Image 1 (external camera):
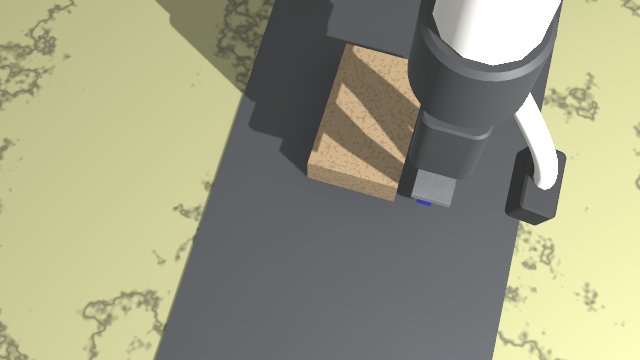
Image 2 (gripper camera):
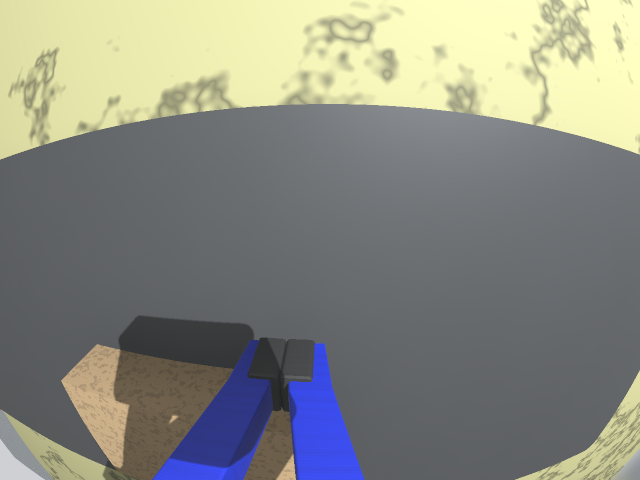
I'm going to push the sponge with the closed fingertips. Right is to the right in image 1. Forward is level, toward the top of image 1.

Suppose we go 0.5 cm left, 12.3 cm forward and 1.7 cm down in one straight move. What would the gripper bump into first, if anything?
The sponge
